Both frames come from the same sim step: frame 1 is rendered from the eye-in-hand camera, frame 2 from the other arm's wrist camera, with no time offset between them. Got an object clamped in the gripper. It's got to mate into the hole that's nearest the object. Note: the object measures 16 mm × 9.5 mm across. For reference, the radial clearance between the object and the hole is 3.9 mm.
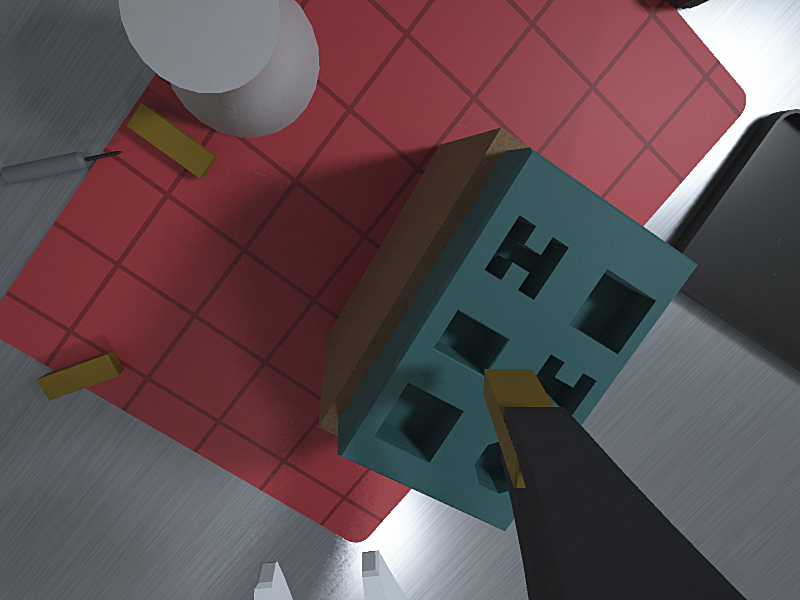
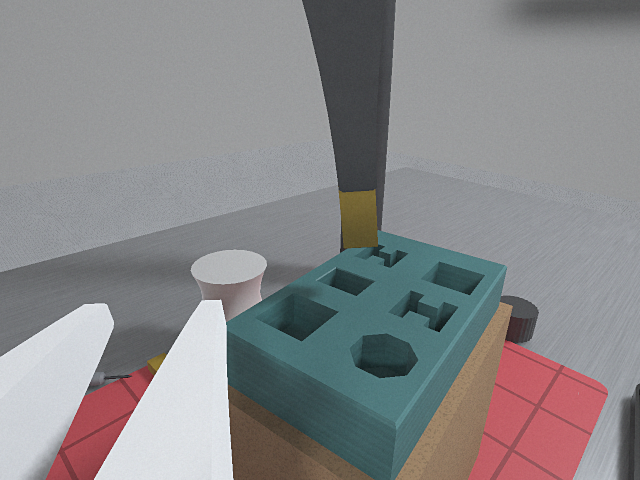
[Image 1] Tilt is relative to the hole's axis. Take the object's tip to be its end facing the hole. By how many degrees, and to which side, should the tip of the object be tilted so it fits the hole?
7° to the left
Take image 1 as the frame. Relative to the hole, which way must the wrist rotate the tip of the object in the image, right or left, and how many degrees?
Left, 7 degrees
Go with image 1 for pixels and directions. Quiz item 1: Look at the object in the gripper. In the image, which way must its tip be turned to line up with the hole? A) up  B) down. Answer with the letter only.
B
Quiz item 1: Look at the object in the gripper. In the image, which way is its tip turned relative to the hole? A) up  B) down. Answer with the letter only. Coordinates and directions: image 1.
A
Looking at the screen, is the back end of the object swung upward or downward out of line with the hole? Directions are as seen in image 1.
downward
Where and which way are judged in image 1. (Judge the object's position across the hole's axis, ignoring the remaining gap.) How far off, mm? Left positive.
-6.6 mm
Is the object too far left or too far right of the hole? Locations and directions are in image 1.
right
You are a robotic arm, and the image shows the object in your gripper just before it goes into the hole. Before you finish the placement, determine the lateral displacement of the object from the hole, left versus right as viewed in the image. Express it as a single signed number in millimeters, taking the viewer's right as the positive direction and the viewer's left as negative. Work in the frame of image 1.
+6.6 mm
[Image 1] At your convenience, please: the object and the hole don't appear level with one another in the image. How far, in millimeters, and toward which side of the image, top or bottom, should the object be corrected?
Toward the top, 5.1 mm
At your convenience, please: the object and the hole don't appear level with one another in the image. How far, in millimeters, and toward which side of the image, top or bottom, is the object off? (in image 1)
Toward the bottom, 5.1 mm
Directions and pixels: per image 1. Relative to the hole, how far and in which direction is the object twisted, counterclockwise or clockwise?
It's twisted 31° counterclockwise.
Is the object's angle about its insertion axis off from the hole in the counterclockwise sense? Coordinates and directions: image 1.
Yes.
